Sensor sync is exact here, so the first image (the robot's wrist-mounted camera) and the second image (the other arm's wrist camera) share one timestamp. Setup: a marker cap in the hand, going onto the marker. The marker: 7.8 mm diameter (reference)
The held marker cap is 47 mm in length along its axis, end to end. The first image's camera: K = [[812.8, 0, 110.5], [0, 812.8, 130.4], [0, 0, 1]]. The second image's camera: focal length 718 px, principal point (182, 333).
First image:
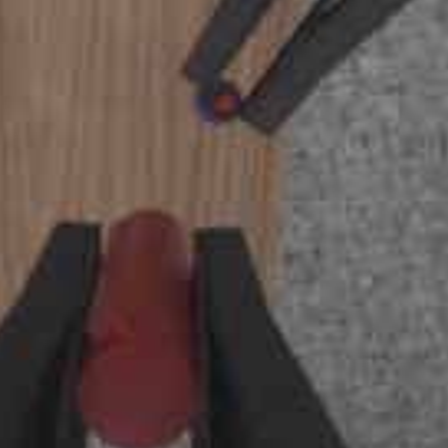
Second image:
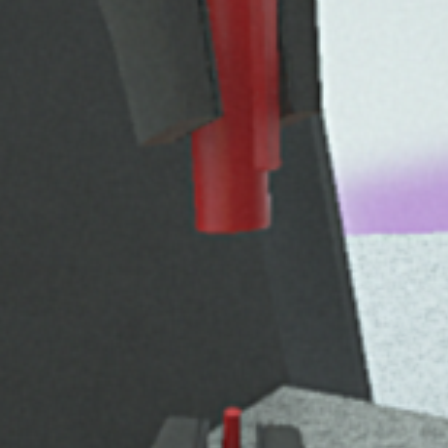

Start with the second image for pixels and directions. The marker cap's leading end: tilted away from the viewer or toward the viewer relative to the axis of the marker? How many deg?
toward, 8°
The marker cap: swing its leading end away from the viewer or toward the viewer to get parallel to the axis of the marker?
away
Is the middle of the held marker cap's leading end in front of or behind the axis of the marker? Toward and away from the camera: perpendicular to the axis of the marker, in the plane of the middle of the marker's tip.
behind
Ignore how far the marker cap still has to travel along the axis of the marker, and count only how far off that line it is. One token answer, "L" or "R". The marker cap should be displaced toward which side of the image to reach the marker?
R
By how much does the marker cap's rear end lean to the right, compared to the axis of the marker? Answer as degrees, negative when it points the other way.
-5
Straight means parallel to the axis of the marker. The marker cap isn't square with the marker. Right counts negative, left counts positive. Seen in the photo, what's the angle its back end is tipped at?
5°
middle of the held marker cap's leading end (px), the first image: (150, 245)
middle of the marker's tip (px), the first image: (227, 102)
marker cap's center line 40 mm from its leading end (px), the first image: (139, 366)
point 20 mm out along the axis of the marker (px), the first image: (236, 102)
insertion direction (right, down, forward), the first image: [0.08, -0.04, 1.00]
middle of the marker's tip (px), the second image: (232, 412)
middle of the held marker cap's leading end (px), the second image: (232, 227)
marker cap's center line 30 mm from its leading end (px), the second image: (224, 38)
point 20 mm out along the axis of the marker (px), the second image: (238, 285)
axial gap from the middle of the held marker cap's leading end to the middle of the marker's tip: 21 mm
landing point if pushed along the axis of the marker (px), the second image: (228, 339)
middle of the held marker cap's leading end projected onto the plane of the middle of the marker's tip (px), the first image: (153, 224)
